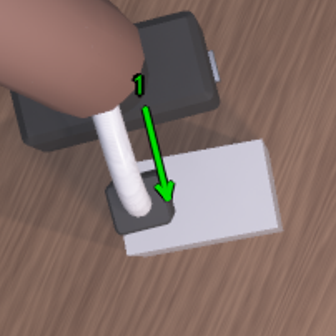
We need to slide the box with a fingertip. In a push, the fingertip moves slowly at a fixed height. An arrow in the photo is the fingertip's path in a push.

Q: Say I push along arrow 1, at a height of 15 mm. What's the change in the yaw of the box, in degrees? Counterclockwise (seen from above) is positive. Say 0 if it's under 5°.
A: 16

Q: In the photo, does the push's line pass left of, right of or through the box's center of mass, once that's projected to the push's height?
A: Left of it

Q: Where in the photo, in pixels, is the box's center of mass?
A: (201, 200)

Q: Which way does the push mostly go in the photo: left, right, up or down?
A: down
